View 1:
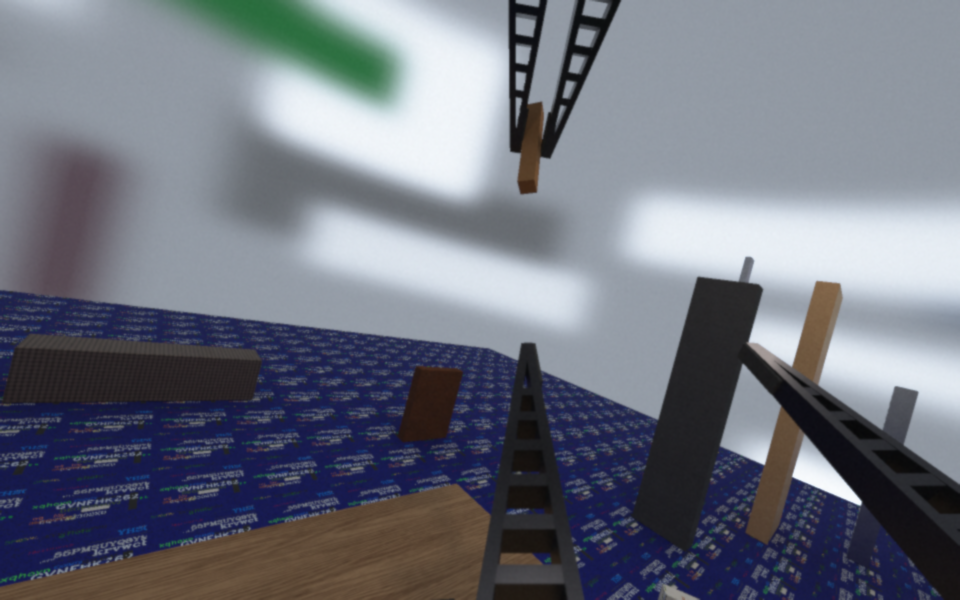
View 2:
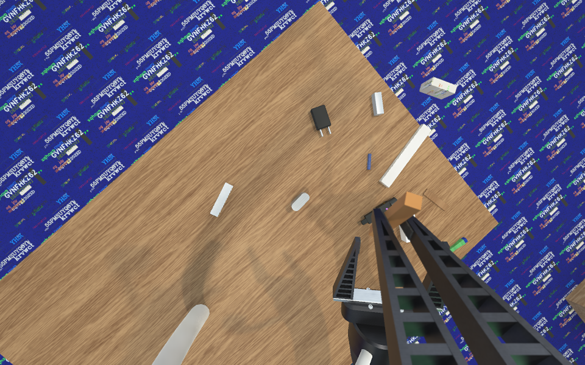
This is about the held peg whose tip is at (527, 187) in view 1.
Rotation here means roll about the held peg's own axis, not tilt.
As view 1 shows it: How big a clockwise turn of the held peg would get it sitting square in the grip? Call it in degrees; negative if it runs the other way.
22
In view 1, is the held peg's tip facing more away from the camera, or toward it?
toward
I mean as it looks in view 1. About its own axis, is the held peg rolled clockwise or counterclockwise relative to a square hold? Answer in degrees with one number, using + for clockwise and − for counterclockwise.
-22
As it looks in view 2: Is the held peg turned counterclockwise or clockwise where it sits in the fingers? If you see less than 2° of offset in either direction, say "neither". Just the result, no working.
clockwise
